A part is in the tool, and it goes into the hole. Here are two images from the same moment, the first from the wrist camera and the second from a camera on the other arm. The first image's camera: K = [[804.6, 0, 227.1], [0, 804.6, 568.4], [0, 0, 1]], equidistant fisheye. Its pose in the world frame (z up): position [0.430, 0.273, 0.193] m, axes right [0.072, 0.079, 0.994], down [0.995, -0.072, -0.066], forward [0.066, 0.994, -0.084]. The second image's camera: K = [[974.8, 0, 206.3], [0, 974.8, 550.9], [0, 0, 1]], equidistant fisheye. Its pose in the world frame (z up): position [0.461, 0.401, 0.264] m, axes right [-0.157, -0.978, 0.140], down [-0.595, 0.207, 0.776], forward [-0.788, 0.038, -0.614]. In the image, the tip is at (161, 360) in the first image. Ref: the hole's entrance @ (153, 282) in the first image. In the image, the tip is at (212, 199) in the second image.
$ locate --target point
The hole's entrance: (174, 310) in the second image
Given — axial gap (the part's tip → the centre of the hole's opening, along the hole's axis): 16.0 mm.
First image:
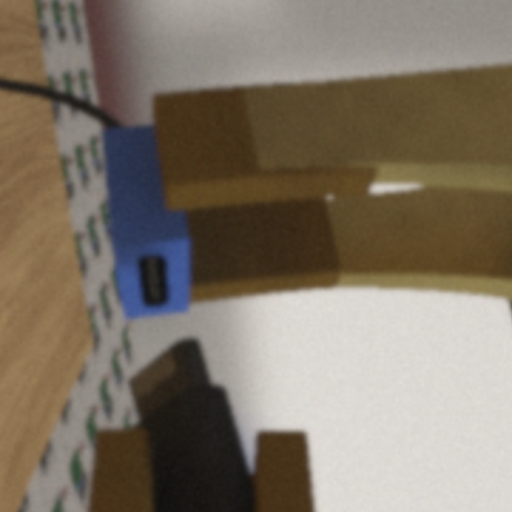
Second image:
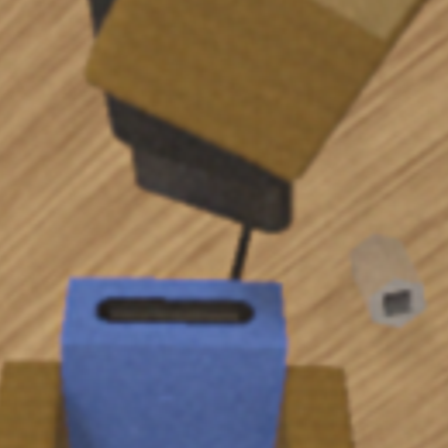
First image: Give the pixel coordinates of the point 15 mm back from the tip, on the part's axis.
(187, 450)

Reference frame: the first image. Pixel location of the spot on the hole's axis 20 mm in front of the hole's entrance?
(167, 391)

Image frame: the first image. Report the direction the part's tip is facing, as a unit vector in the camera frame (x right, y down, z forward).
[-0.27, -0.96, 0.02]

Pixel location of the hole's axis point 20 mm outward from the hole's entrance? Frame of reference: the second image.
(178, 169)

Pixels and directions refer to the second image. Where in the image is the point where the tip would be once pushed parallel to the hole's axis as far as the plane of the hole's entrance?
(206, 309)

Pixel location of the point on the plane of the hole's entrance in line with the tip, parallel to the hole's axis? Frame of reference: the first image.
(151, 272)

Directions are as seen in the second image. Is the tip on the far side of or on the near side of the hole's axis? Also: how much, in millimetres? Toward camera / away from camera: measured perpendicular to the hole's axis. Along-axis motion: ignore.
0.4 mm to the far side

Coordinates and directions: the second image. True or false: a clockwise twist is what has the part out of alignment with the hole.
True

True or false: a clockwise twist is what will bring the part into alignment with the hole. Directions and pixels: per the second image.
False

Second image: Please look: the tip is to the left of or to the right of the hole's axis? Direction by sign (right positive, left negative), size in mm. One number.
3.7

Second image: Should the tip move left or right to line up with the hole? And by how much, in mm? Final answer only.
3.7 mm left

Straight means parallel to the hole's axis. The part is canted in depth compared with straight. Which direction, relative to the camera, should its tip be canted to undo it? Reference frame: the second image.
Toward the camera
